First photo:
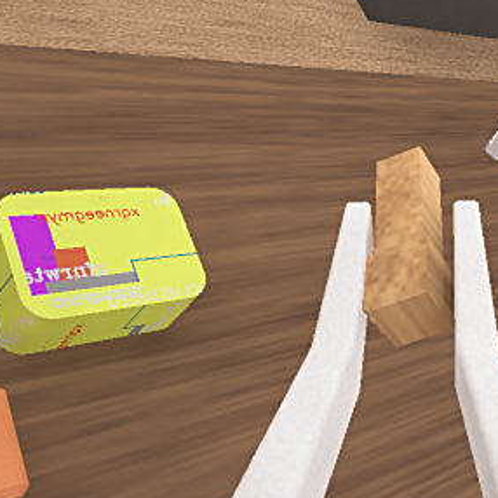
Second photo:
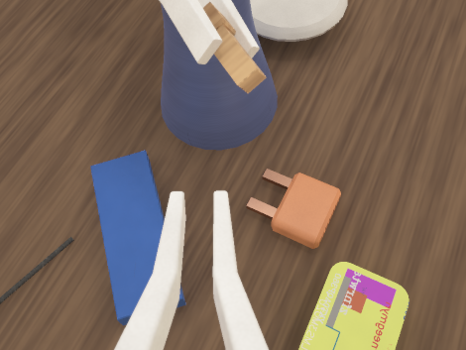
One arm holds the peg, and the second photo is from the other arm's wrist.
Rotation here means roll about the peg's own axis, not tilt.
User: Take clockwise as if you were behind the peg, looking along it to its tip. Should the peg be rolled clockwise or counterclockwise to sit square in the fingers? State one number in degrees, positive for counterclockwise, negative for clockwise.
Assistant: -23

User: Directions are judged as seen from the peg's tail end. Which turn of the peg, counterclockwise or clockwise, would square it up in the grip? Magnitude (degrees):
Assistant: clockwise, 23°

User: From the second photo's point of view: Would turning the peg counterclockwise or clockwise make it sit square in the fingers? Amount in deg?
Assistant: counterclockwise, 23°

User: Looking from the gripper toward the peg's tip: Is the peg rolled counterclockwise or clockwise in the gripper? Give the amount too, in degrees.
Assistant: counterclockwise, 23°
